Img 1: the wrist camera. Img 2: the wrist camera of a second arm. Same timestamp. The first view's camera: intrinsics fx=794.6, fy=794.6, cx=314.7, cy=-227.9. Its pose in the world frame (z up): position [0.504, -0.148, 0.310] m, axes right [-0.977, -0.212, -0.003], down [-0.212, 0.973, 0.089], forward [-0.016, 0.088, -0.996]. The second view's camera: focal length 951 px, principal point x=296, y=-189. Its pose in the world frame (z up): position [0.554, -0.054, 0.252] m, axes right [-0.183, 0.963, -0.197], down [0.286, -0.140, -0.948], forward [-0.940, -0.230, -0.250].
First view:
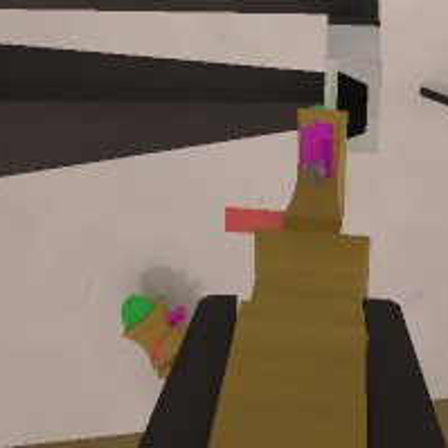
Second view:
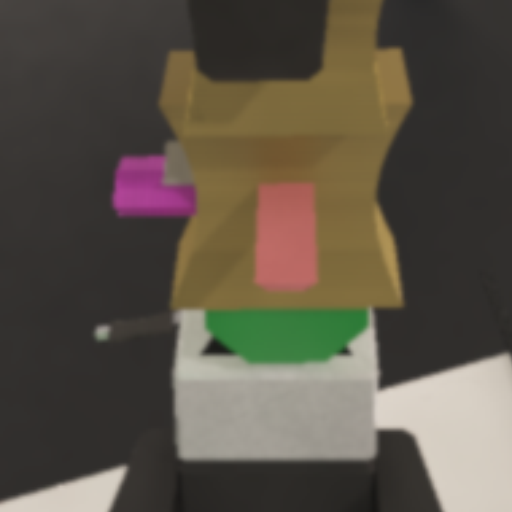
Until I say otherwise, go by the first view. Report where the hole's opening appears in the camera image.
x=351, y=108
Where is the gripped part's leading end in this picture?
x=325, y=122
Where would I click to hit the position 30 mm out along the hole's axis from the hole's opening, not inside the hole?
x=351, y=266
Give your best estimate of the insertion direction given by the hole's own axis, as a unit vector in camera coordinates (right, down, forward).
[0.05, -0.28, 0.96]
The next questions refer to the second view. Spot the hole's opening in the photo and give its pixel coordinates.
x=276, y=333
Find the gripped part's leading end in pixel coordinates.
x=287, y=351
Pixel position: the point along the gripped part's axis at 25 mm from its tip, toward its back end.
x=285, y=115
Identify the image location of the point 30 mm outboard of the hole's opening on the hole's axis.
x=274, y=53
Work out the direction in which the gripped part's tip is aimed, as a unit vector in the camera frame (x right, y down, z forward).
[0.00, 0.95, 0.32]
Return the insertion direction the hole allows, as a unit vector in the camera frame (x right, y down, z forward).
[0.00, 0.96, 0.29]
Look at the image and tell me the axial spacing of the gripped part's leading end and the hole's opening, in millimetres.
2.3 mm
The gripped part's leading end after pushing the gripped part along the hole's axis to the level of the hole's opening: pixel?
x=287, y=372
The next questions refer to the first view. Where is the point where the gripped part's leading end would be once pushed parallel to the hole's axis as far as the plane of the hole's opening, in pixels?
x=325, y=112
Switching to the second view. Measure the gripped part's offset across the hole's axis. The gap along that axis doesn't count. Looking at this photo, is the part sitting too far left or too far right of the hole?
It's sitting too far right.
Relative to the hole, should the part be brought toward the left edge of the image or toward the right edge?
It should be brought toward the left edge.
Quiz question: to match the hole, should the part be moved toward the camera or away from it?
Away from it
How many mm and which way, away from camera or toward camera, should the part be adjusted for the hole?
4.3 mm away from the camera.
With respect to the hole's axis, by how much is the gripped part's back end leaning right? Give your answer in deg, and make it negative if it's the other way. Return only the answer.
0
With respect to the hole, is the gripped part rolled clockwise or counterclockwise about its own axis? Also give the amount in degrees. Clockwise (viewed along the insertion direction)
counterclockwise, 1°
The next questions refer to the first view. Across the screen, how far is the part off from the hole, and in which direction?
4.3 mm to the left
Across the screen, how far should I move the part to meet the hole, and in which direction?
4.3 mm to the right
